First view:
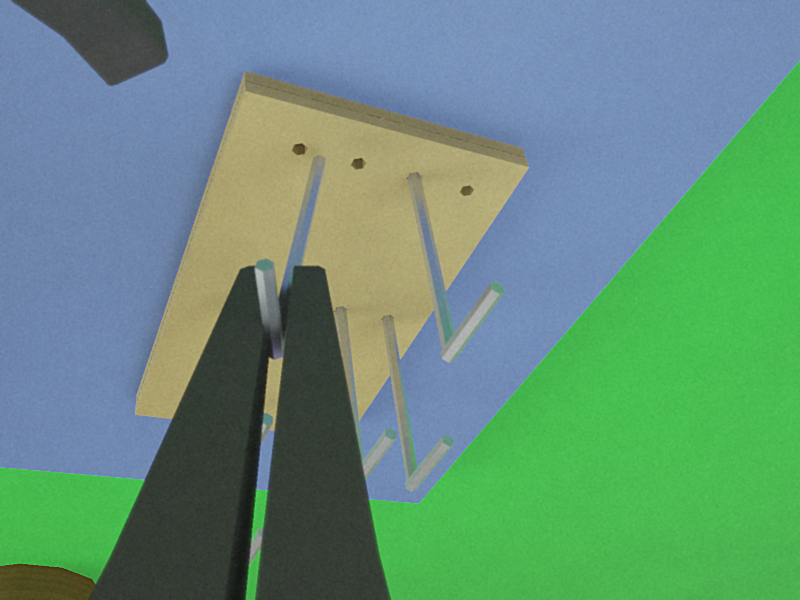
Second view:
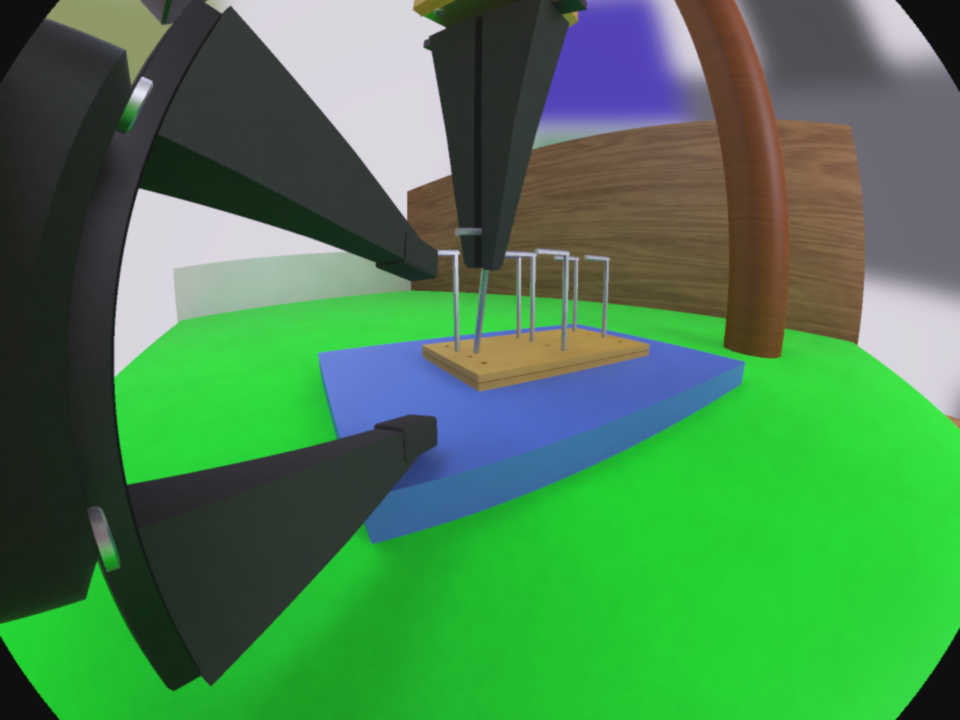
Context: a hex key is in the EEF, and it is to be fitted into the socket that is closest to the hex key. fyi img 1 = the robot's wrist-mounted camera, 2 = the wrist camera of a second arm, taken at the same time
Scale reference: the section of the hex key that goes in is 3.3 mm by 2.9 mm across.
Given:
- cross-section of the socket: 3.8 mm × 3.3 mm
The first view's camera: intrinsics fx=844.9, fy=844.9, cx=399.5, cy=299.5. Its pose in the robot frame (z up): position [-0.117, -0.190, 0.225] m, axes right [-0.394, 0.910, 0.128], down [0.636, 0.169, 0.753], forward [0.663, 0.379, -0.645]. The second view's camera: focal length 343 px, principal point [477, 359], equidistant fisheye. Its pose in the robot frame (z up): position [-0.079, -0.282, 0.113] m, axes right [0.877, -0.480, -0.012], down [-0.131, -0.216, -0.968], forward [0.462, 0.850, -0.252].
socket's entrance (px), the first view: [299, 149]
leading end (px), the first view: [319, 159]
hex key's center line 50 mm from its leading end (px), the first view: [282, 316]
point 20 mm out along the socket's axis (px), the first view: [304, 208]
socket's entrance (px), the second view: [483, 362]
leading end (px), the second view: [476, 352]
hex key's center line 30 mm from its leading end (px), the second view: [482, 293]
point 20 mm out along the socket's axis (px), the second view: [483, 321]
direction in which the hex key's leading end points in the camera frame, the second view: [-0.10, 0.90, 0.43]
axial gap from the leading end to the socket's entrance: 4.4 mm
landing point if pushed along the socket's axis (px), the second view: [476, 361]
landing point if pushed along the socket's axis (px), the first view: [318, 147]
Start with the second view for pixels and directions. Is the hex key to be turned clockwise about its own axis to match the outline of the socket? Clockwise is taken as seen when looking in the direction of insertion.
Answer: yes
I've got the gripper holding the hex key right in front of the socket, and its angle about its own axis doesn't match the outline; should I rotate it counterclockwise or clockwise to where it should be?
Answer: Rotate it 22° clockwise.
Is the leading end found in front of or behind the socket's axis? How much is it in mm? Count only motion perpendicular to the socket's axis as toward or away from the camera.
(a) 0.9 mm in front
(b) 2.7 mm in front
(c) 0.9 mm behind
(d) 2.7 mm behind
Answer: d
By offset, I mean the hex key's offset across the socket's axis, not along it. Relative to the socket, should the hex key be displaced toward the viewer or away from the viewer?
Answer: Toward the viewer
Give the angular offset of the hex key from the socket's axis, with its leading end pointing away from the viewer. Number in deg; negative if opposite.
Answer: 11
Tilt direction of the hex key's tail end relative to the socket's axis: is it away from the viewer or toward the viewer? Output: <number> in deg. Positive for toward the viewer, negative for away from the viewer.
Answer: 11
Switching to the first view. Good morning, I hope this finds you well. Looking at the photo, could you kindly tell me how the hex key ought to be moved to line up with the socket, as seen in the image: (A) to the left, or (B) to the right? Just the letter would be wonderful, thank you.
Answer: A
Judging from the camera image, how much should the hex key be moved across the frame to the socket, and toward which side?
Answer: 4.4 mm toward the left
